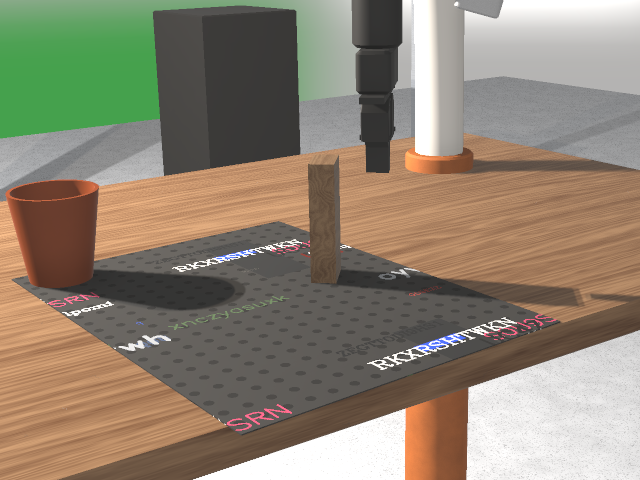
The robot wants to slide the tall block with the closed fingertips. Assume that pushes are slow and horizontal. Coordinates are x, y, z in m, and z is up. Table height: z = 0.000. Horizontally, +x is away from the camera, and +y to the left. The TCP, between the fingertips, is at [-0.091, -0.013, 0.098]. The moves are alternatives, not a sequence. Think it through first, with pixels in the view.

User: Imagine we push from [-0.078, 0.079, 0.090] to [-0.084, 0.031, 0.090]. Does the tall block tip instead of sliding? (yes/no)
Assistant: Center of mass: [325, 218]
Path: [275, 179] to [328, 179]
The push is 0.090 m up, and the edge of the base is 0.011 m past the center of mass.
Tipping takes table friction over about 0.1, and most tables have more.
Answer: yes

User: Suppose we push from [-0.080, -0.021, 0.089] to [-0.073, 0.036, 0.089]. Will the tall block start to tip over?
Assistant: Center of mass: [325, 218]
Path: [386, 179] to [322, 178]
The push is 0.089 m up, and the edge of the base is 0.013 m past the center of mass.
Tipping takes table friction over about 0.1, and most tables have more.
Answer: Yes

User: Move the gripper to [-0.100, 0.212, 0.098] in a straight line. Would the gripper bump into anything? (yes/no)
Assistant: Path of the gripper's tip: [378, 171] to [120, 179]
Height above the table: 0.098 m to 0.098 m
After 0.028 m, a finger hits the tall block at [334, 162].
Answer: yes
